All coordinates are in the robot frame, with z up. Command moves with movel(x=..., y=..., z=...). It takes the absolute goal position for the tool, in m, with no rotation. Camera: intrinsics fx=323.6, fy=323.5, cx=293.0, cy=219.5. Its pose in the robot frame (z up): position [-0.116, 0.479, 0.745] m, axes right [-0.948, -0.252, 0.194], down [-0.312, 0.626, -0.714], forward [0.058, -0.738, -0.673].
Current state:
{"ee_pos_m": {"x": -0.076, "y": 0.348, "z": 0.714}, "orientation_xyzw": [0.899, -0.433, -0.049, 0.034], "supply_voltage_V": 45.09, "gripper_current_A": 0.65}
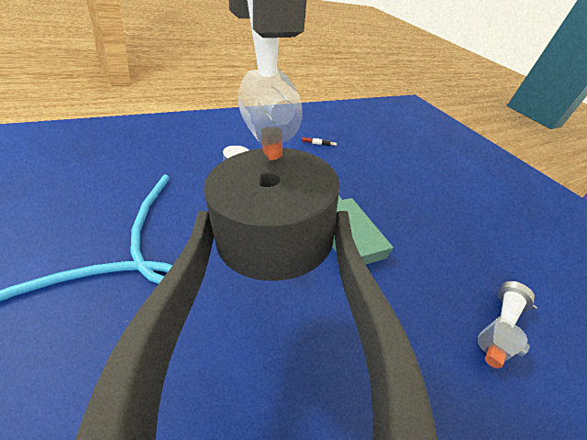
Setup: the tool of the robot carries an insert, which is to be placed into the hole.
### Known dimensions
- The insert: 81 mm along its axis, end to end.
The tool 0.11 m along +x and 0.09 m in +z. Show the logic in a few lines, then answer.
Now at {"x": -0.076, "y": 0.348, "z": 0.714}
Move by {"x": 0.110, "y": 0.000, "z": 0.090}
x: -0.076 + 0.110 = 0.034
y: 0.348 + 0.000 = 0.348
z: 0.714 + 0.090 = 0.804
Answer: movel(x=0.034, y=0.348, z=0.804)

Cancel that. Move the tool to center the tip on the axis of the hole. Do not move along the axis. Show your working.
Now at {"x": -0.076, "y": 0.348, "z": 0.714}
Move by {"x": -0.003, "y": 0.015, "z": 0.000}
x: -0.076 - 0.003 = -0.079
y: 0.348 + 0.015 = 0.363
z: 0.714 + 0.000 = 0.714
Answer: movel(x=-0.079, y=0.363, z=0.714)
